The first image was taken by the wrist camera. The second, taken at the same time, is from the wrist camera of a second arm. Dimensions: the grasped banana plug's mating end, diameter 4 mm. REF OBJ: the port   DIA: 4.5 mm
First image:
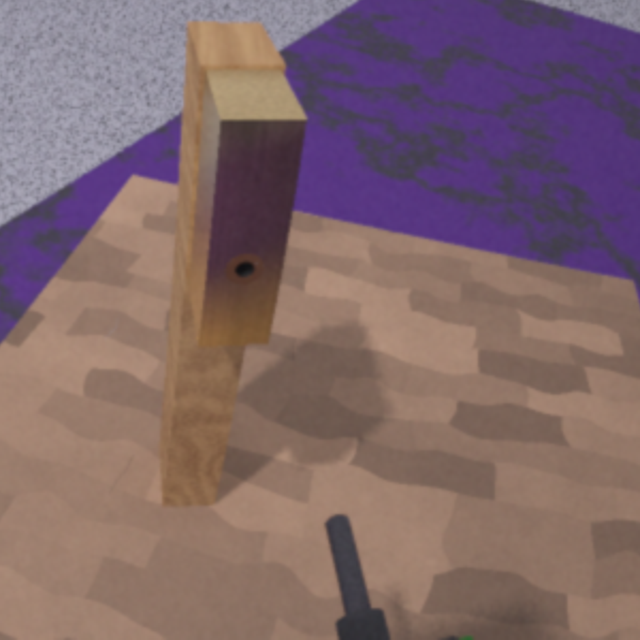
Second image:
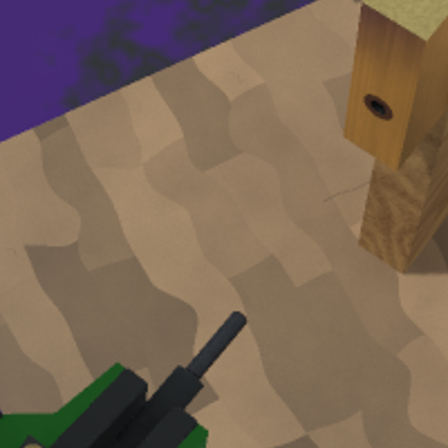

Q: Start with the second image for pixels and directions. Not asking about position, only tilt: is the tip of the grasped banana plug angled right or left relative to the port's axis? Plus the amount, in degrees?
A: 0°

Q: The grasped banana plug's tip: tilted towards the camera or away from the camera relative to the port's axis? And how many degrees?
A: 0°

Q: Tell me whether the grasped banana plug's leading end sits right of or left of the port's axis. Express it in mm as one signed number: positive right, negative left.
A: 6.4

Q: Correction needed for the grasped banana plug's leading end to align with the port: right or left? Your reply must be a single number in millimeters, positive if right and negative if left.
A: -6.4

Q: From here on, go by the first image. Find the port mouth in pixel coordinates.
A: [244, 269]

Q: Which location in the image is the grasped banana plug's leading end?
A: [336, 518]

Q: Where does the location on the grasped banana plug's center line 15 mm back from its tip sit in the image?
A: [355, 600]

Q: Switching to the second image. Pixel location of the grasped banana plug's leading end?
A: [241, 315]

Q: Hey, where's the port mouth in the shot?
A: [378, 107]

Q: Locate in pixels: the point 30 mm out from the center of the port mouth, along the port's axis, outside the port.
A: [303, 196]

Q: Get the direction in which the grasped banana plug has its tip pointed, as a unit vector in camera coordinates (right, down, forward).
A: [0.60, -0.65, 0.46]

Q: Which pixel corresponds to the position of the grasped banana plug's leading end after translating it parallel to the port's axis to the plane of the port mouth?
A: [398, 125]

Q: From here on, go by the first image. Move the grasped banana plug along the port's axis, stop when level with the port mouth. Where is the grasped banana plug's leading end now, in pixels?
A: [271, 275]
